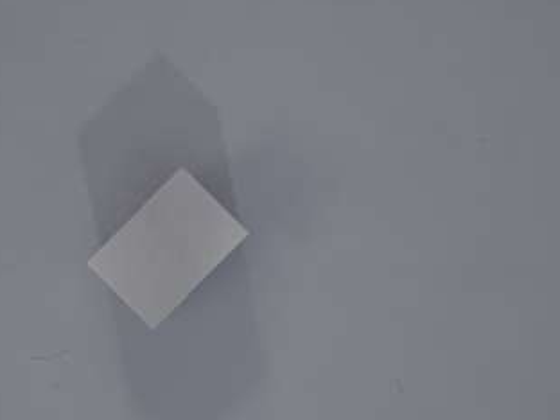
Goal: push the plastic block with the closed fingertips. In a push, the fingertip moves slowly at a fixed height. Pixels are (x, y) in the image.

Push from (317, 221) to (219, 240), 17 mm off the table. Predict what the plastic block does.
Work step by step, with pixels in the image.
In the image, it goes mostly left.
The center of mass is at (170, 249).
The push's line passes through the center of mass.
Pushing left, through the center of mass, slides it with almost no turn.
Answer: It slides along with almost no turn.
